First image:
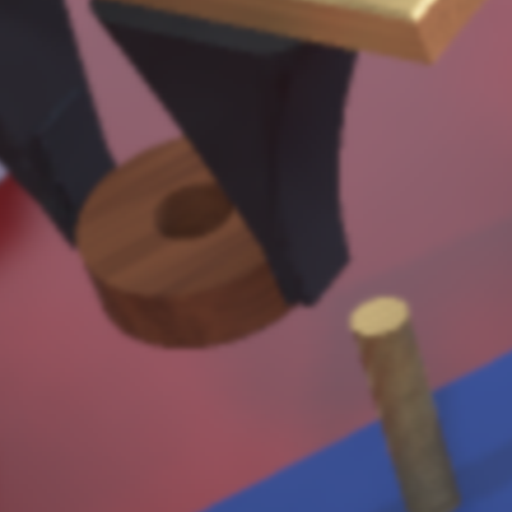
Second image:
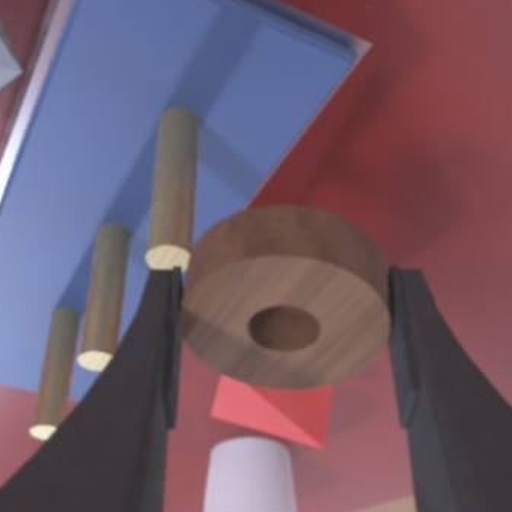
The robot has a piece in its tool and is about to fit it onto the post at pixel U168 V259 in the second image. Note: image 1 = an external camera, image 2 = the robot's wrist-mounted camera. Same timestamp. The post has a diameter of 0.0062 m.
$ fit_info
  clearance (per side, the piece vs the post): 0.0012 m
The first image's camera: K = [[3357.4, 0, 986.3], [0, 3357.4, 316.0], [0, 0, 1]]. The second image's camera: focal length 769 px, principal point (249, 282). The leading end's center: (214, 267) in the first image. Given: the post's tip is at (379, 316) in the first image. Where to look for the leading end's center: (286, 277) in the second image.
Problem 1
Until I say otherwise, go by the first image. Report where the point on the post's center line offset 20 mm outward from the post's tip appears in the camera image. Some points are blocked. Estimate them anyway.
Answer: (335, 165)

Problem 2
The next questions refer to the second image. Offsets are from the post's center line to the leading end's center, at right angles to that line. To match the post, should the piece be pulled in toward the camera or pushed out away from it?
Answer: Pushed out

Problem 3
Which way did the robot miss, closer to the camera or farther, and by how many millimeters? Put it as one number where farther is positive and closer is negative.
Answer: -6.4 mm

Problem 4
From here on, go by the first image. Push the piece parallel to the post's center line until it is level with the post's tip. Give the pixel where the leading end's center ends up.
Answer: (231, 319)

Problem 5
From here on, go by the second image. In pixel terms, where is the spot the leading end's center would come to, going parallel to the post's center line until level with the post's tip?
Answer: (284, 232)

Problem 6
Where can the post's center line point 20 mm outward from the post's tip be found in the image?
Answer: (158, 392)

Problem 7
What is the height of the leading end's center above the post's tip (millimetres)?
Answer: 7.1 mm

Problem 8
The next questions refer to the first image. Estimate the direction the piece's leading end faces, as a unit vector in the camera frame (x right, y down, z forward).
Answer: [0.10, 0.69, 0.72]

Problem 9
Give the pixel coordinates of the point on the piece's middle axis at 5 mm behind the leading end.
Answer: (201, 233)

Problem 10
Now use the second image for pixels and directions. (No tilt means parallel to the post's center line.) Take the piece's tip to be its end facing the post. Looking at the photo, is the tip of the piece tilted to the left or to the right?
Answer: To the right.

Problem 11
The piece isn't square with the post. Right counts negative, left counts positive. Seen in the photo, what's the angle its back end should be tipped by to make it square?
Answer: -4°

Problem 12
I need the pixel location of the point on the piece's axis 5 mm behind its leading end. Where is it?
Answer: (284, 308)

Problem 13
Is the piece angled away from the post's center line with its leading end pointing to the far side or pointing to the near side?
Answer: far side

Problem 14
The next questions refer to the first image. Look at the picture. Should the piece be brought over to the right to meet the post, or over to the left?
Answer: right

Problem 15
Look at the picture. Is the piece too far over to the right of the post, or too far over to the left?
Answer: left
